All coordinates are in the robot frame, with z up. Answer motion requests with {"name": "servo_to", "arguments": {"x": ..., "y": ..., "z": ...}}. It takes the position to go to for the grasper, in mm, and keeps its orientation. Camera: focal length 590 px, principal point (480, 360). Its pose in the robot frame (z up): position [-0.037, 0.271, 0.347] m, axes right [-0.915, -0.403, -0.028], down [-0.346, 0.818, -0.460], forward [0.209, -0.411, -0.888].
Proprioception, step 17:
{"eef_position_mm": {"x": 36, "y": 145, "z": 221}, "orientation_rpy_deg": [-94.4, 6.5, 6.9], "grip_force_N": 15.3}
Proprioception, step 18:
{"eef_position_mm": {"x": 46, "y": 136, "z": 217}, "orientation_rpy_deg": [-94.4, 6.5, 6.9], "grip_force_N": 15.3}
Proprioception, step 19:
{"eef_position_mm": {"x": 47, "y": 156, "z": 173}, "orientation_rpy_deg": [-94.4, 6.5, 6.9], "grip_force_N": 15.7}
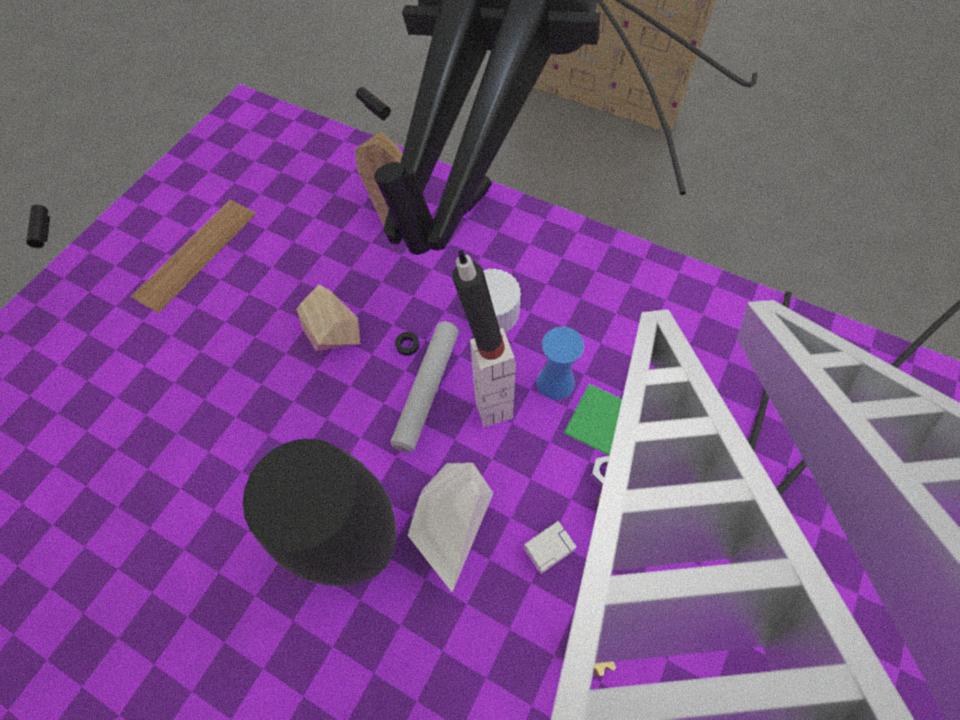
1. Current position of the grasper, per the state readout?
{"x": 47, "y": 156, "z": 173}

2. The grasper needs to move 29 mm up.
{"name": "servo_to", "arguments": {"x": 47, "y": 156, "z": 202}}

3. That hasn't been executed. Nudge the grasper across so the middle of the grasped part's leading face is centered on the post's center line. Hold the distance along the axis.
{"name": "servo_to", "arguments": {"x": 32, "y": 153, "z": 175}}

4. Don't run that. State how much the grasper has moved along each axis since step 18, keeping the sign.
{"x": 1, "y": 20, "z": -44}
